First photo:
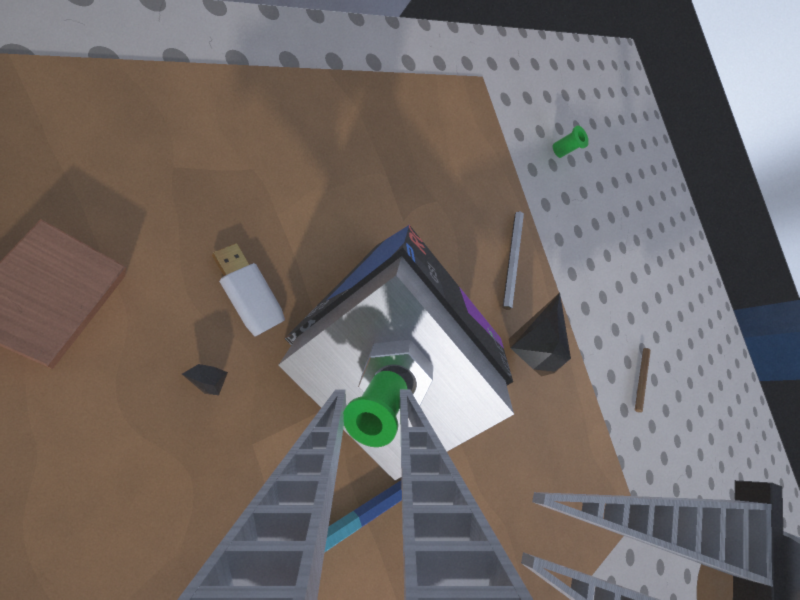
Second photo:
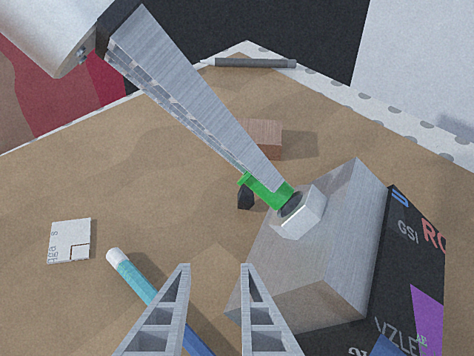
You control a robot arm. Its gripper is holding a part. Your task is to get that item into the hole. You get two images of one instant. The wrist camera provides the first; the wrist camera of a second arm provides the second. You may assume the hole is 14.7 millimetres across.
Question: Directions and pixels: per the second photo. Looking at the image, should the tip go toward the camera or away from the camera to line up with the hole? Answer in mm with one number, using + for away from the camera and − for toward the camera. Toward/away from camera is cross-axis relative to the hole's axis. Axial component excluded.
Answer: -1.9
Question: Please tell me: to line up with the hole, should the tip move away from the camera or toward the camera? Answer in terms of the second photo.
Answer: toward
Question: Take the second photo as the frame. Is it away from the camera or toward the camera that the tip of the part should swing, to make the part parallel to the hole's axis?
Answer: away
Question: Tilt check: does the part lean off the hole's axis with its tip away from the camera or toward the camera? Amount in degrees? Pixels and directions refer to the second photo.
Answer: toward, 11 deg
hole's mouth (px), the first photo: (394, 383)
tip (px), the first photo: (389, 387)
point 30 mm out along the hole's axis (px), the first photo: (386, 434)
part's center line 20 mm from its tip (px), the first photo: (372, 418)
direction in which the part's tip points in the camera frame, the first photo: [0.29, -0.39, 0.88]
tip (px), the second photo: (284, 199)
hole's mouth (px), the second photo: (289, 204)
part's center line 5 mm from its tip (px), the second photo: (277, 193)
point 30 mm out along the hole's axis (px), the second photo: (246, 163)
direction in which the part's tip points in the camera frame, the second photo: [0.75, 0.66, 0.06]
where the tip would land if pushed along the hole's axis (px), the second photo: (288, 203)
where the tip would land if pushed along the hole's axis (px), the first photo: (390, 383)
